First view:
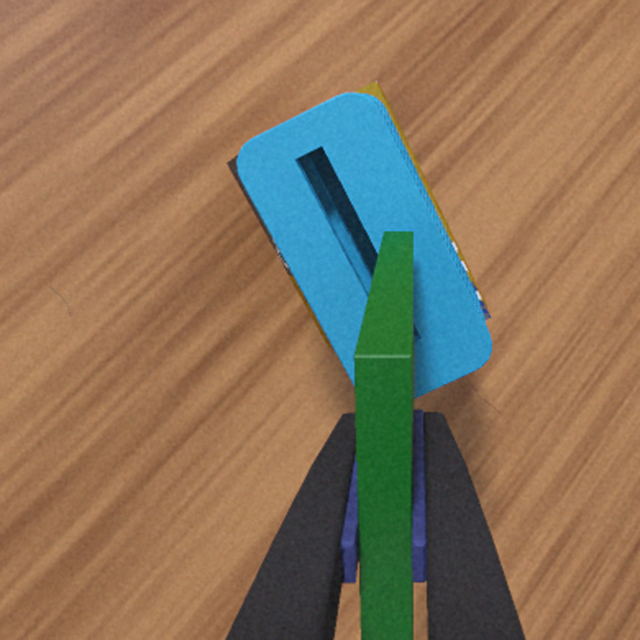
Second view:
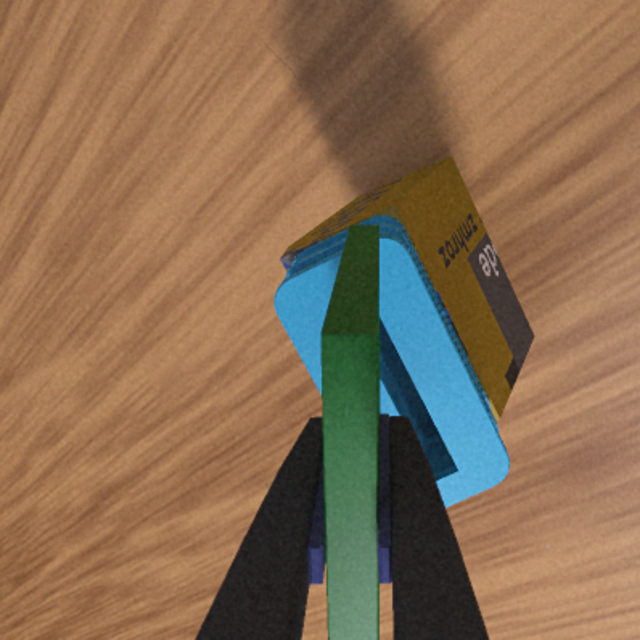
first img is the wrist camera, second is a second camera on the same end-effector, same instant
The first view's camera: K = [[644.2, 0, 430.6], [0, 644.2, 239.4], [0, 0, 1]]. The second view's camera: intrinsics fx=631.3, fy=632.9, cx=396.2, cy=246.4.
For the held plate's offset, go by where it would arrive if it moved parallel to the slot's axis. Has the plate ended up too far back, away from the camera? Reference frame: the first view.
Yes
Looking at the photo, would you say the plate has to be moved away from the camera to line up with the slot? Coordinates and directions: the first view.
No
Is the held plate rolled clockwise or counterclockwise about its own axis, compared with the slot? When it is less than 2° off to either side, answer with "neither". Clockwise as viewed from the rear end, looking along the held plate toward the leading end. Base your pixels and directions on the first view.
clockwise
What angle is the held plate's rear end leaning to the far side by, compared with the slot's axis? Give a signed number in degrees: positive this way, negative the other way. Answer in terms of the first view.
0
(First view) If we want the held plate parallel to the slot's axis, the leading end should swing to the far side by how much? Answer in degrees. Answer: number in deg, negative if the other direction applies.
0
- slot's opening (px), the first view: (360,251)
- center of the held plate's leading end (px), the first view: (399,339)
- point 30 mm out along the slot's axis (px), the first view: (346,289)
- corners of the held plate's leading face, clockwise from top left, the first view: (383,231), (413,231), (414,440), (386,441)
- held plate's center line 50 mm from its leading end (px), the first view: (391,462)
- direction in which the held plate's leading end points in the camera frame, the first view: [-0.02, -0.21, 0.98]
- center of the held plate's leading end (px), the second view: (365,332)
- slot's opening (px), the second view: (403,394)
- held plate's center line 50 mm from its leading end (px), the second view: (357,446)
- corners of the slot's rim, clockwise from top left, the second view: (345,312), (371,300), (458,471), (434,481)
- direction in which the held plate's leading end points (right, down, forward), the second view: [-0.02, -0.21, 0.98]
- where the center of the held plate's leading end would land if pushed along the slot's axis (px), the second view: (366,321)
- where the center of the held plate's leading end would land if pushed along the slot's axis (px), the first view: (400,328)
